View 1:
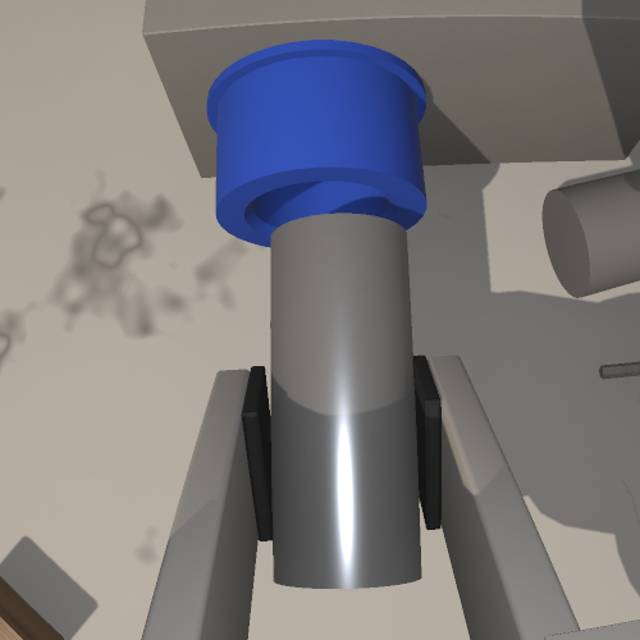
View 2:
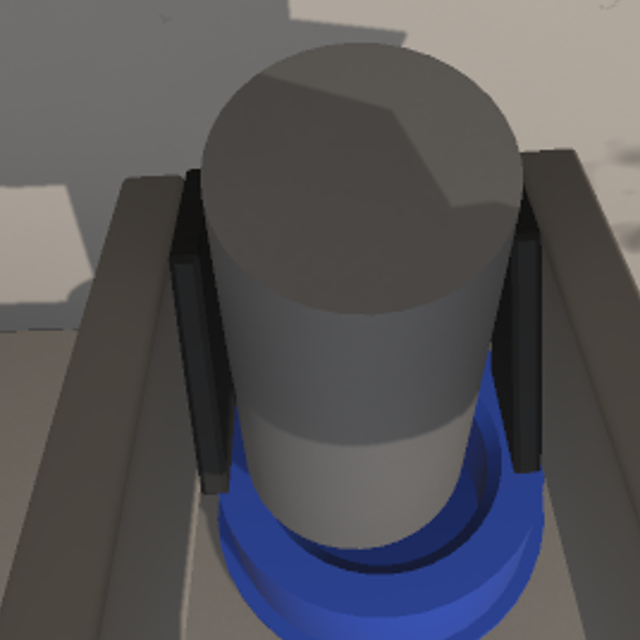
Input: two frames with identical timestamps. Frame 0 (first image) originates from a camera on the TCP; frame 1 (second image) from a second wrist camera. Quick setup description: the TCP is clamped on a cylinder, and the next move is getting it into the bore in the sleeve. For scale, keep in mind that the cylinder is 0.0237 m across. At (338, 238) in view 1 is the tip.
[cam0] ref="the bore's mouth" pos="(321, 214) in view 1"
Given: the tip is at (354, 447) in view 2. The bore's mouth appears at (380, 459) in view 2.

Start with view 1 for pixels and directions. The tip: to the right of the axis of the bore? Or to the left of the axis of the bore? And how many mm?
right, 2.8 mm
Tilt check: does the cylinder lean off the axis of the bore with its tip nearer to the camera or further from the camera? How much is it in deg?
nearer, 1 deg
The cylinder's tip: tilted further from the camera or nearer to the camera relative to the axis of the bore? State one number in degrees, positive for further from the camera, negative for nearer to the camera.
-1
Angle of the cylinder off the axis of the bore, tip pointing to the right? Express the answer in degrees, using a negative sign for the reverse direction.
2
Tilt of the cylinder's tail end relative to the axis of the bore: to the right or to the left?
left
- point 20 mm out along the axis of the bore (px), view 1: (326, 324)
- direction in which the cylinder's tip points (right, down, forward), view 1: [-0.03, -0.95, 0.30]
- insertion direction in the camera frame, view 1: [-0.06, -0.95, 0.32]
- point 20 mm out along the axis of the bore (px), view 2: (379, 395)
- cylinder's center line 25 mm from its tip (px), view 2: (357, 354)
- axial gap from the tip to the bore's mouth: 4.7 mm
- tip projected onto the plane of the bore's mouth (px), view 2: (355, 460)
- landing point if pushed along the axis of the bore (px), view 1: (337, 213)
